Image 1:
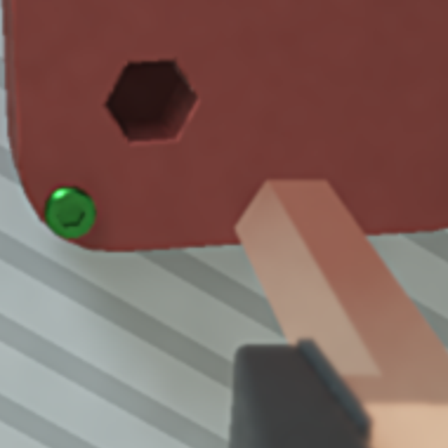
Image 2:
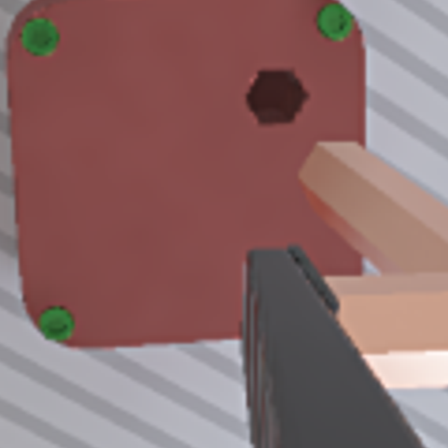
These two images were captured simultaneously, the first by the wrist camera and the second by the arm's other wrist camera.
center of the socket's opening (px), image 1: (152, 101)
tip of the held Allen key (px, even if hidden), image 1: (291, 226)
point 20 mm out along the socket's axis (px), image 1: (181, 140)
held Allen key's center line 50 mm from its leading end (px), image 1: (417, 442)
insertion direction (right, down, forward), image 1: [0.01, -0.32, 0.95]
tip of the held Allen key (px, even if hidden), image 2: (332, 175)
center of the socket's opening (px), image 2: (276, 96)
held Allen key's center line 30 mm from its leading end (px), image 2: (423, 248)
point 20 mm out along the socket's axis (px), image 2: (305, 123)
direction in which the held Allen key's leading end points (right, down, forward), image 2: [-0.06, -0.30, 0.95]
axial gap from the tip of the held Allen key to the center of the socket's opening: 52.0 mm
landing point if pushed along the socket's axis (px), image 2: (251, 93)
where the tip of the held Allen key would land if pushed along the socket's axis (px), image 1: (189, 106)

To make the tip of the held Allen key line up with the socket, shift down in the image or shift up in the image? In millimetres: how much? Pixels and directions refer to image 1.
up, 0.5 mm

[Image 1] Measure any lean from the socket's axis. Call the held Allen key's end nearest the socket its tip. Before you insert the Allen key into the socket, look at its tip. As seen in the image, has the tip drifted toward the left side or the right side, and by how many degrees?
The right side, 4 degrees

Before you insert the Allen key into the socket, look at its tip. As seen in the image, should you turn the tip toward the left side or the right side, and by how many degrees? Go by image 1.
The left side, 4 degrees

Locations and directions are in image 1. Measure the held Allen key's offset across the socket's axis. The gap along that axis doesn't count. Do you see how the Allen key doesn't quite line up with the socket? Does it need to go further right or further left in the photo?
It needs to go further left.

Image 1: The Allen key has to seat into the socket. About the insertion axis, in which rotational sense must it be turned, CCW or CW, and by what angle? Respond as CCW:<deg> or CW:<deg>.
CCW:4

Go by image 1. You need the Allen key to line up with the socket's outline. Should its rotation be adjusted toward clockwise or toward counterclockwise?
It should be adjusted toward counterclockwise.
